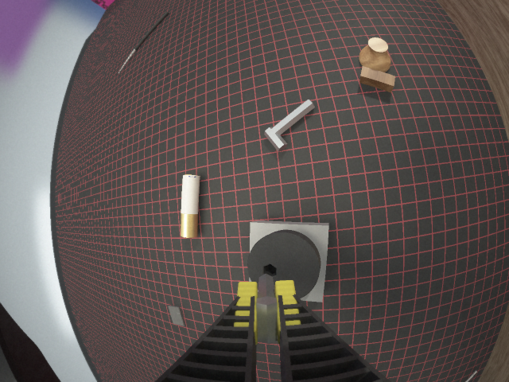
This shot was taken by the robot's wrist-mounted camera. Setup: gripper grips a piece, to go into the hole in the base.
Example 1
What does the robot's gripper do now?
Swing the piece's tail end 18.3° to the left and 3.0° toward the bottom of the picture, pivoting on its tip. Roll it 4.0° clockwise, as seen from its tail end. Move the piece 0.9 mm to the left and 2.3 mm toward the top of the picture. Then push it straight in.
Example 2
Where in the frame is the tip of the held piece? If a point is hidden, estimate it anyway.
(265, 280)
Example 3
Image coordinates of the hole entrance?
(269, 271)
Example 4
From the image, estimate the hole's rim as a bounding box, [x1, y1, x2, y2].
[263, 264, 275, 277]
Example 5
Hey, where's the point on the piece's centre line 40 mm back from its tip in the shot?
(266, 313)
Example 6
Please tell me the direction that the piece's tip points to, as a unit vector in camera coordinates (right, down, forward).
[0.03, 0.11, 0.99]
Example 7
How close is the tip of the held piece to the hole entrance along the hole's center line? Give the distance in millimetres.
9.6 mm
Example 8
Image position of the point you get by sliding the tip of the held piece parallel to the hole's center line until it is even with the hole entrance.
(270, 274)
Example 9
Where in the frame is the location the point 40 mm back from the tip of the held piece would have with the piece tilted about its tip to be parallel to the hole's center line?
(233, 314)
